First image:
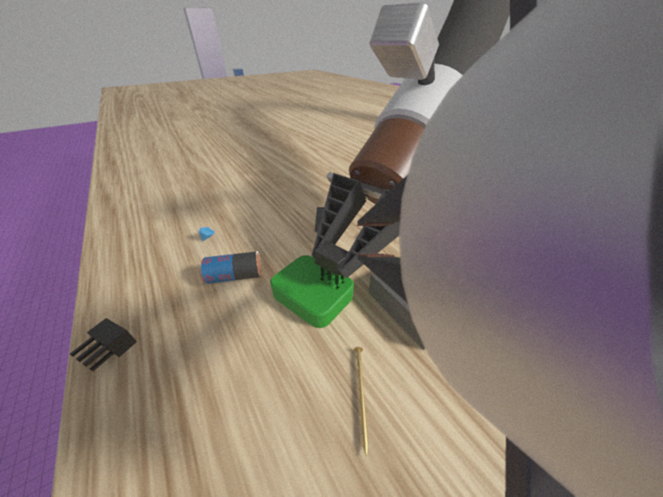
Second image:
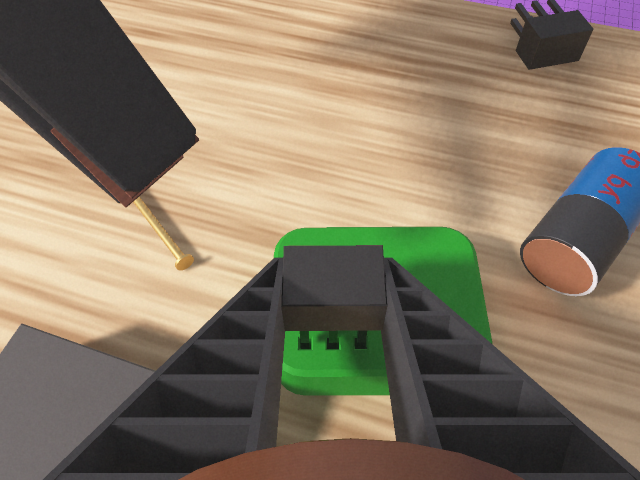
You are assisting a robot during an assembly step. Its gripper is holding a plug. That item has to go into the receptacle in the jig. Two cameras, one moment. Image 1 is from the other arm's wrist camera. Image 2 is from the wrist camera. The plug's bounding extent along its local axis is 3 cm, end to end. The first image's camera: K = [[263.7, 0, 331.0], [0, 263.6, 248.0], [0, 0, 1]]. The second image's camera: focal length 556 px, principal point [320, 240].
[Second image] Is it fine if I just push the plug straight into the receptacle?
Yes. It's lined up and straight, so push it straight in.
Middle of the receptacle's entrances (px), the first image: [332, 280]
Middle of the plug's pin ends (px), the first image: [332, 277]
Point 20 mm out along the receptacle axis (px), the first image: [332, 263]
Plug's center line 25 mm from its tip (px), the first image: [332, 255]
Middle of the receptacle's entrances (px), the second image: [332, 330]
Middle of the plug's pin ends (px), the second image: [332, 325]
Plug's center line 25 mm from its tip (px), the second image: [333, 283]
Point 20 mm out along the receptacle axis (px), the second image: [333, 298]
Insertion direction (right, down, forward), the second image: [0.01, 0.55, 0.84]
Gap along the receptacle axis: 3.7 mm
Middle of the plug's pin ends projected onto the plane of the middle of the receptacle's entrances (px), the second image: [332, 331]
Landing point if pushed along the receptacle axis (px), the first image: [332, 280]

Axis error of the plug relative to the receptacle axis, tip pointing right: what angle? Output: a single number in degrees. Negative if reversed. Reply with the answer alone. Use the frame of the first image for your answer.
0
